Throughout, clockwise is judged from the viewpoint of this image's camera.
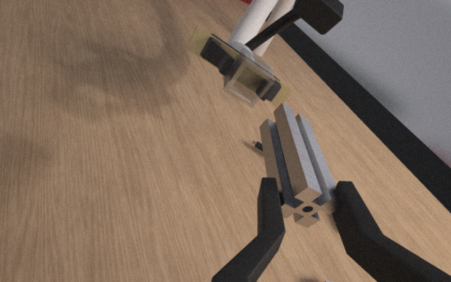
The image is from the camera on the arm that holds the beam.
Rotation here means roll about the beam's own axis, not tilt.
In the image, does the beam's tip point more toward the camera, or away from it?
away

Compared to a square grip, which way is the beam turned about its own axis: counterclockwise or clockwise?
clockwise

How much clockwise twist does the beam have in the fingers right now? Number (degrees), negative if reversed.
30.9
